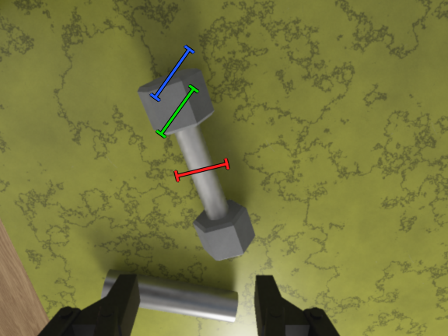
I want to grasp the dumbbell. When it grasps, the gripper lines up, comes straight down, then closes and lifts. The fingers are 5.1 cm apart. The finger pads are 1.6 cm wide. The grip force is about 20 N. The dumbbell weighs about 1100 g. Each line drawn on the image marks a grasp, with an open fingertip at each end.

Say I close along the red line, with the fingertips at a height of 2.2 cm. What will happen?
It's held firmly, and lifts cleanly.
